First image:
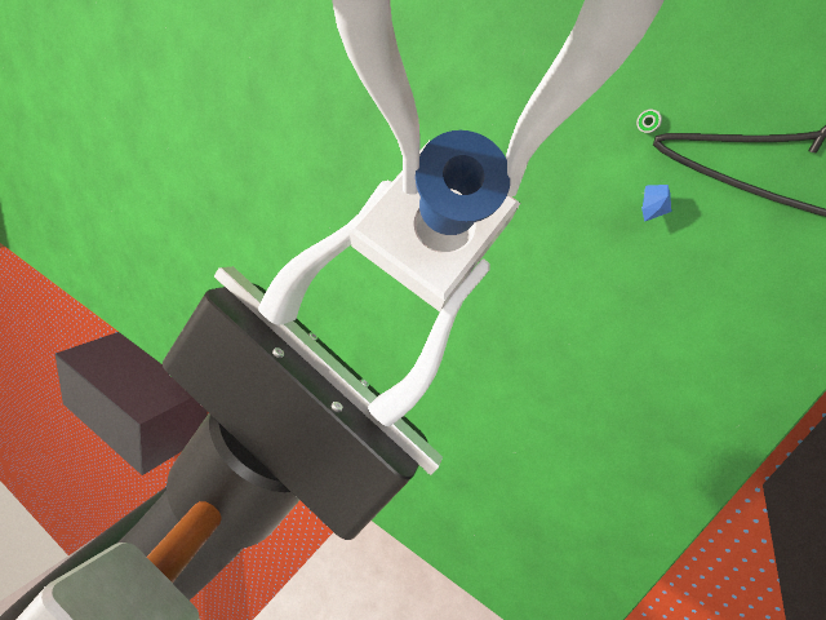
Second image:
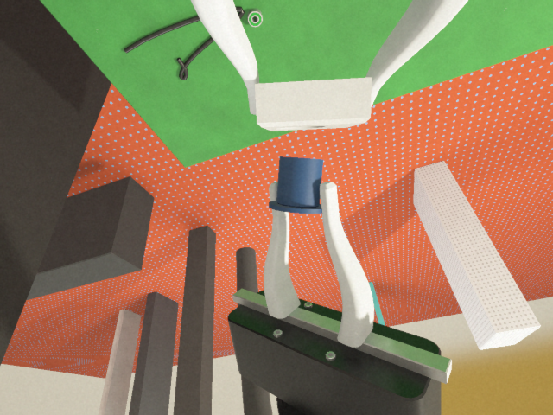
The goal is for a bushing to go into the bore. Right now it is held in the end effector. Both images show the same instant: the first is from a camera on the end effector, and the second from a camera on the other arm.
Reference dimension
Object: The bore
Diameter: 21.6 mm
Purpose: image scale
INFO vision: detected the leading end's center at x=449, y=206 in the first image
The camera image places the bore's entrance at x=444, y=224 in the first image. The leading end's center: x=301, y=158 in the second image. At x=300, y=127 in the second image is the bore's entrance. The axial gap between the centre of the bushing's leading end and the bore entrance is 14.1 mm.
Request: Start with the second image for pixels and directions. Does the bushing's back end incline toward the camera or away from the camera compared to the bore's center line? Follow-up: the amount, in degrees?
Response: toward, 4 degrees

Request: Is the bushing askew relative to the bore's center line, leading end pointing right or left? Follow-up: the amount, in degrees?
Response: right, 6 degrees

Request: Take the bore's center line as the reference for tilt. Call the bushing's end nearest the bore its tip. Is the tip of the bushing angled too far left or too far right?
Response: Too far right
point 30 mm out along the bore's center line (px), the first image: x=456, y=181
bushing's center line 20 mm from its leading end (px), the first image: x=460, y=181
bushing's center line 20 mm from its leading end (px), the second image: x=298, y=199
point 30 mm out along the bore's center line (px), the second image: x=302, y=190
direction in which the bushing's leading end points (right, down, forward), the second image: [0.07, -0.99, -0.15]
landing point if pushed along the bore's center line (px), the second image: x=300, y=127
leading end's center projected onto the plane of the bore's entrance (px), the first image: x=444, y=224
